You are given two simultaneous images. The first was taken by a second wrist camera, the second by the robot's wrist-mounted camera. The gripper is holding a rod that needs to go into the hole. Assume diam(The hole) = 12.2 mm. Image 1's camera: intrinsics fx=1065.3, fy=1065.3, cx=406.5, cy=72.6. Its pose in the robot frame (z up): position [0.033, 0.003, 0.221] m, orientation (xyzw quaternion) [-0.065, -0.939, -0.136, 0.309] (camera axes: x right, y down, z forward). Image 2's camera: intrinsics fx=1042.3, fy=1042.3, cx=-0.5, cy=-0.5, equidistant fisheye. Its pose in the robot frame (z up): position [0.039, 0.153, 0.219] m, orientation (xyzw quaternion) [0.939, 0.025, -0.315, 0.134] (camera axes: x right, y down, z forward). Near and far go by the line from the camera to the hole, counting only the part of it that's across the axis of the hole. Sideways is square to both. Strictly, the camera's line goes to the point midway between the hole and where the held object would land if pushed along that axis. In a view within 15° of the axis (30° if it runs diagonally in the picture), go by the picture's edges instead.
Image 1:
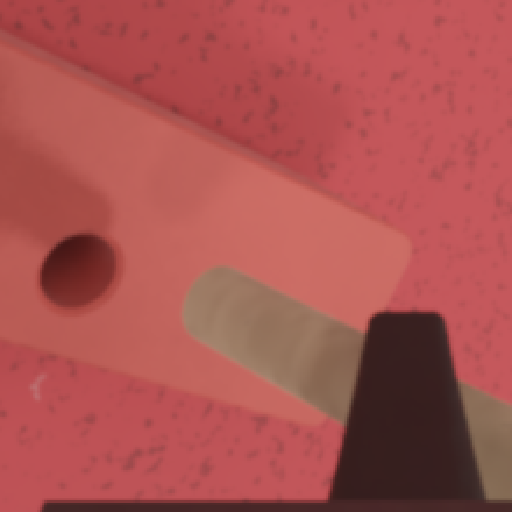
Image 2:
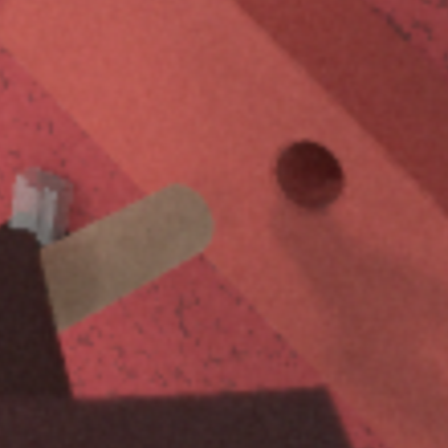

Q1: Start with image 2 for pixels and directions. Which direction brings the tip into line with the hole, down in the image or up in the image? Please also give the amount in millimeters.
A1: Down, 8.7 mm
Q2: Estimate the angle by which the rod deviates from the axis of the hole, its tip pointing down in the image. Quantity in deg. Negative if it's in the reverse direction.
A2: 9
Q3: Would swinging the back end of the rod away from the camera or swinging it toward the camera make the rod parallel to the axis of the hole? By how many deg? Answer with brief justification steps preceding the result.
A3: Tip at (188,216)
20 mm back along its center line: (99,264)
If it were straight, that would be at (120,274)
The difference has a component of 10.5 px away from the camera
At about 5.37 px/mm, that's 10.5 / 5.37 = 2.0 mm
Its back end leans asin(2.0 / 20) = 6° that way, so its tip points toward the camera
Answer: Toward, 6°
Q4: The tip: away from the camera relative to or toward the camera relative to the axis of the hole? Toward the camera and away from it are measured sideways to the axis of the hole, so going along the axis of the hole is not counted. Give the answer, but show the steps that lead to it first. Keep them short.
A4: Image 2: tip at (188,216), hole at (307,178)
Image 1: tip at (209,300), hole at (81,273)
Let g be the gap along the axis, d the offset away from image 2's camera, and s the offset downward in image 2
s ≈ -8.7 mm
In image 2 it looks 16.6 mm out along the axis: 0.52 g + 0.85 d + 0.04 s = 16.6
In image 1 it looks 15.6 mm out along the axis: 0.51 g - 0.31 d - 0.8 s = 15.6
Solving: g = 21.2 mm, d = 7.0 mm
Answer: Away
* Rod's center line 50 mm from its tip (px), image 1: (479,445)
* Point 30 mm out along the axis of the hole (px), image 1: (163,355)
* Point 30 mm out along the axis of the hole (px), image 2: (229,258)
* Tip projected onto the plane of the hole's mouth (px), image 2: (245,165)
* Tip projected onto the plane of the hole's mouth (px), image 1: (149,249)
